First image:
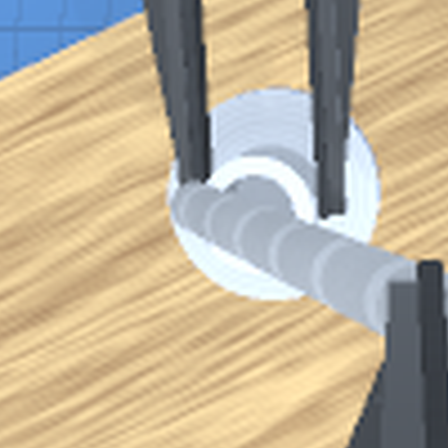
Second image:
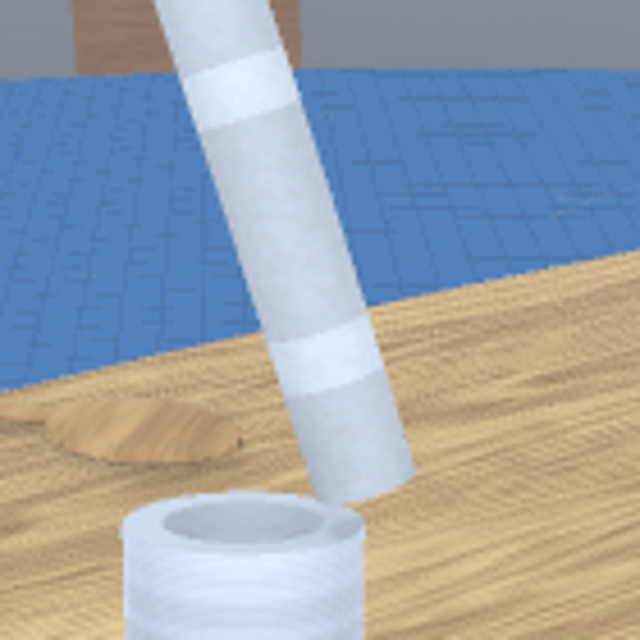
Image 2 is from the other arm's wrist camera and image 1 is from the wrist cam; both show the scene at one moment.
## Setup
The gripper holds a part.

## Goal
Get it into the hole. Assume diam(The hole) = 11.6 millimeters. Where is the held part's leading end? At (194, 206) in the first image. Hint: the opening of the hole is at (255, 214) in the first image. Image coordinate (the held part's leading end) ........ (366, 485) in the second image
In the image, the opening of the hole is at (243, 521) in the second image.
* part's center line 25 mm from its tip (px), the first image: (229, 221)
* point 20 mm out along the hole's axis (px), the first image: (242, 228)
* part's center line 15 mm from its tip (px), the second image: (302, 280)
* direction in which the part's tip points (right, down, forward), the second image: [0.31, 0.90, 0.30]
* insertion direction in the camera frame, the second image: [0.02, 0.95, 0.32]
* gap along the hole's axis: 2.9 mm
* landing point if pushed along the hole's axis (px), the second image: (365, 525)
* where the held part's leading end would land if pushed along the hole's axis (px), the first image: (197, 204)
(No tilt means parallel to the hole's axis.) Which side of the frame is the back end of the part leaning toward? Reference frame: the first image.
Right
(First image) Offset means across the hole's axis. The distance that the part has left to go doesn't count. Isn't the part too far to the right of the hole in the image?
No
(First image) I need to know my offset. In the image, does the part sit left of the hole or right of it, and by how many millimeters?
Left of it, 8.5 mm
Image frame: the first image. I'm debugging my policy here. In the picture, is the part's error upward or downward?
Upward
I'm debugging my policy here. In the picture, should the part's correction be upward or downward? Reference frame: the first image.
Downward
